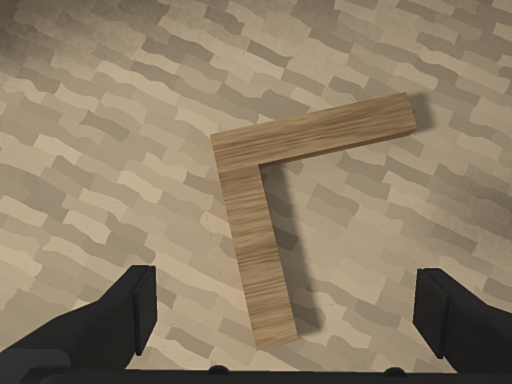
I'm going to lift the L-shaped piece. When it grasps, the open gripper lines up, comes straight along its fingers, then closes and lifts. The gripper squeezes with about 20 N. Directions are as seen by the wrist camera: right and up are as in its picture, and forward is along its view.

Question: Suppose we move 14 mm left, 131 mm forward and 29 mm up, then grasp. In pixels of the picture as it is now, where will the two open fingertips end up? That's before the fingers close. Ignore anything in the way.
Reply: (181, 199) and (318, 201)

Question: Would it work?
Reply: Yes

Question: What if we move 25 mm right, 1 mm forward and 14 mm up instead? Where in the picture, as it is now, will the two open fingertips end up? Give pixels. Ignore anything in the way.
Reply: (233, 249) and (488, 252)

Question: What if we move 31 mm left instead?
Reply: (63, 293) and (320, 295)
